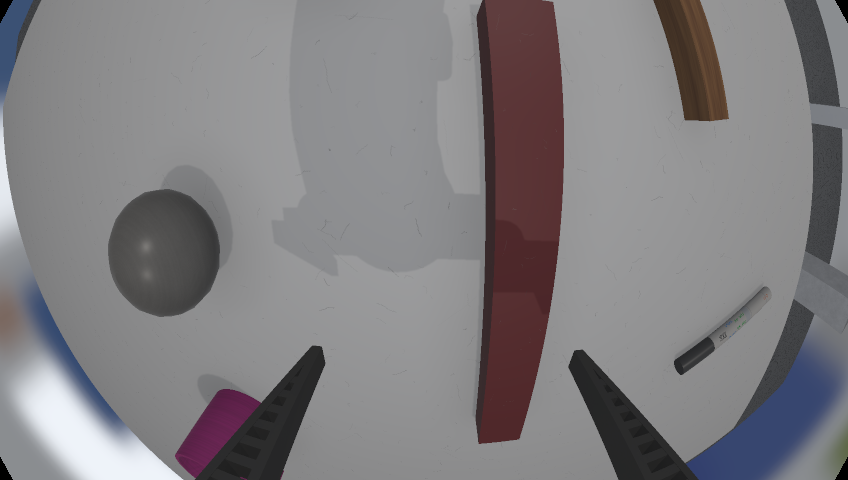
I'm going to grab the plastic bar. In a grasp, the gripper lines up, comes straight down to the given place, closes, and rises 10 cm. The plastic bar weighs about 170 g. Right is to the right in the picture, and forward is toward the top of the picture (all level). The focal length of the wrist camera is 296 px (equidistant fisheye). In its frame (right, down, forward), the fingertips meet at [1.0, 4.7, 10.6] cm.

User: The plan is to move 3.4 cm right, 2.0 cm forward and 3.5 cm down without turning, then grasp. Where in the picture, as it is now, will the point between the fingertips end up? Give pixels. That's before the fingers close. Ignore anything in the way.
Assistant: [522, 277]

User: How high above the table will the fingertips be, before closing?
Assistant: 2.1 cm

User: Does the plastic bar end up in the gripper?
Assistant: Yes.
